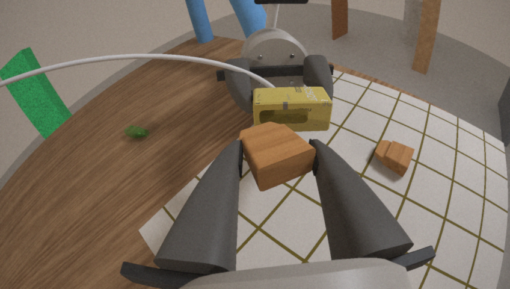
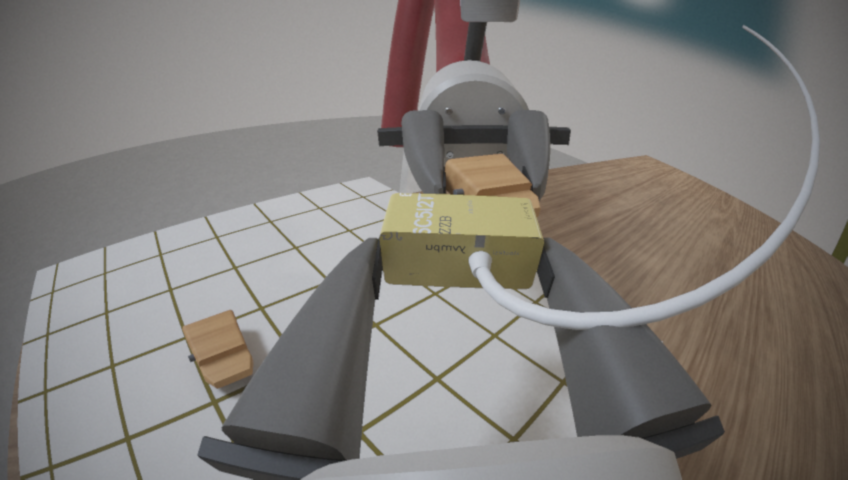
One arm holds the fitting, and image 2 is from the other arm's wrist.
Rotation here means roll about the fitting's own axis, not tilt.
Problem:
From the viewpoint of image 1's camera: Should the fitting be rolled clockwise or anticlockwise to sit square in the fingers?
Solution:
clockwise
